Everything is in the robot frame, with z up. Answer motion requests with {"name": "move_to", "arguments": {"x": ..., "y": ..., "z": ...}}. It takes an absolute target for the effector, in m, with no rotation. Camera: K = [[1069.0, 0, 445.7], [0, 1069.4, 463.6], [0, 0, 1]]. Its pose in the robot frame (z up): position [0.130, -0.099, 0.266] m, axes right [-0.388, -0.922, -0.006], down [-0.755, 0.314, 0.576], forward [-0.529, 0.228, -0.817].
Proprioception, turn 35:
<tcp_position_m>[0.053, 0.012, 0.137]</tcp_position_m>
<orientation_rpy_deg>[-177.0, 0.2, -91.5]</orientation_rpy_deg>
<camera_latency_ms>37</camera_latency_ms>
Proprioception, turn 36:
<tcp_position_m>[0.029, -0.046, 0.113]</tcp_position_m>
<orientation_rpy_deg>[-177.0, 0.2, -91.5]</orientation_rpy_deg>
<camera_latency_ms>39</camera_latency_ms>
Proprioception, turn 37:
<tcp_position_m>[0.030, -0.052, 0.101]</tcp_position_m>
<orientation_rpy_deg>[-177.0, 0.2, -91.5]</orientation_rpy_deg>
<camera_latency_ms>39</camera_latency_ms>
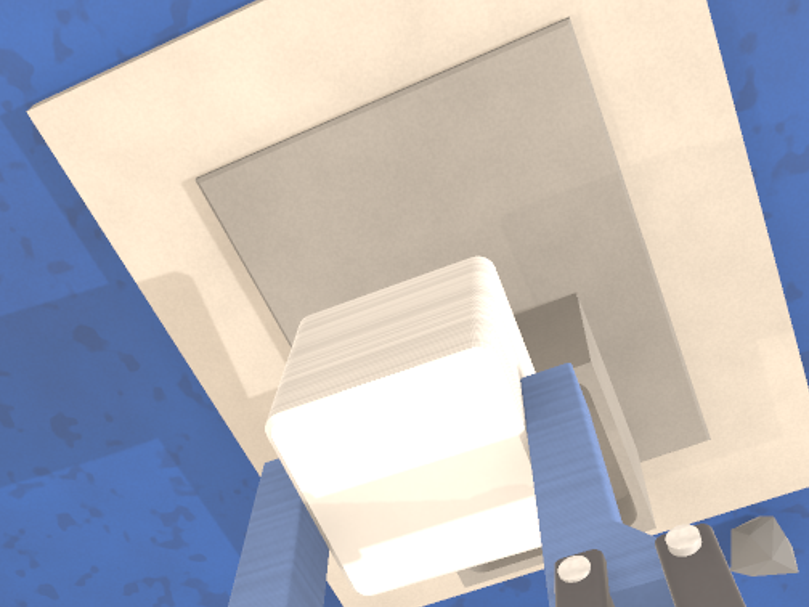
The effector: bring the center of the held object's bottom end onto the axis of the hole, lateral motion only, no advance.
{"name": "move_to", "arguments": {"x": -0.010, "y": -0.058, "z": 0.101}}
